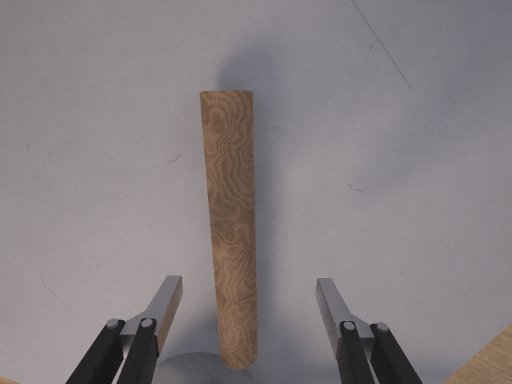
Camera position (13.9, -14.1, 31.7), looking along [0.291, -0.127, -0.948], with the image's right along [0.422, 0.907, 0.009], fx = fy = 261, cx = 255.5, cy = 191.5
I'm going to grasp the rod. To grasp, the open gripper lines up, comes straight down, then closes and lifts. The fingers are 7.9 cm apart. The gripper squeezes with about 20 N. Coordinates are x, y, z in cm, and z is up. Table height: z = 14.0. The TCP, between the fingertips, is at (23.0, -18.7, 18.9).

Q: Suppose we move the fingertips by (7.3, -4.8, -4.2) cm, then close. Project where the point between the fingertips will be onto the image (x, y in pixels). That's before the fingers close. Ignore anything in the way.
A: (236, 338)

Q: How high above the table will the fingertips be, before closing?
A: 0.7 cm

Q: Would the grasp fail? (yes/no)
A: no

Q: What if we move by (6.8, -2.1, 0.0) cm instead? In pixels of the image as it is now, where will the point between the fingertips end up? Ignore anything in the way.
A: (264, 372)

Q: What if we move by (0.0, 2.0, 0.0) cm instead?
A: (279, 274)

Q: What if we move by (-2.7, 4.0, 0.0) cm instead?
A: (295, 222)

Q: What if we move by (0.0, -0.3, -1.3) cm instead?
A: (245, 274)
